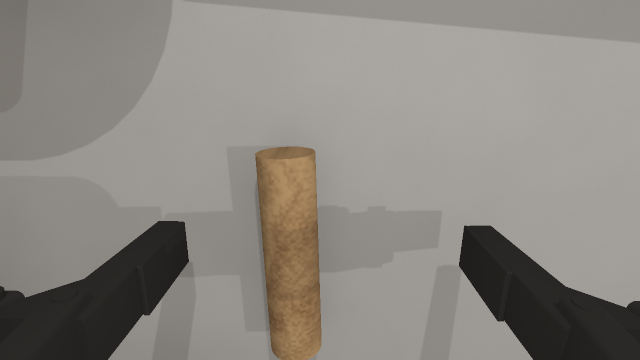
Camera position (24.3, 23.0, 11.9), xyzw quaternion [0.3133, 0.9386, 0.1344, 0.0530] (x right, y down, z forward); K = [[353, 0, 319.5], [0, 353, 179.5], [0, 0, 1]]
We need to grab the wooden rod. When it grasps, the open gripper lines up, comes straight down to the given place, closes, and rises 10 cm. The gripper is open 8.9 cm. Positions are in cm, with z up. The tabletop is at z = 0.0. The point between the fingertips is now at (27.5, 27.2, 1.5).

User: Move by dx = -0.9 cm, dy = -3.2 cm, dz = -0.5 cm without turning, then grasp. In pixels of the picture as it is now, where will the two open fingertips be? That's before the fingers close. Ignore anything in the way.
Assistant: (143, 145) and (426, 149)

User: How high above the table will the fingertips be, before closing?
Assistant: 1.0 cm

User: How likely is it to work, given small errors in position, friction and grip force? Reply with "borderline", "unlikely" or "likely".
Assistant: likely

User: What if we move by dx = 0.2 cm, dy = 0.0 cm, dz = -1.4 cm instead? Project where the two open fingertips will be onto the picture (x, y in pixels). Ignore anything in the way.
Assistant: (197, 228) and (441, 231)
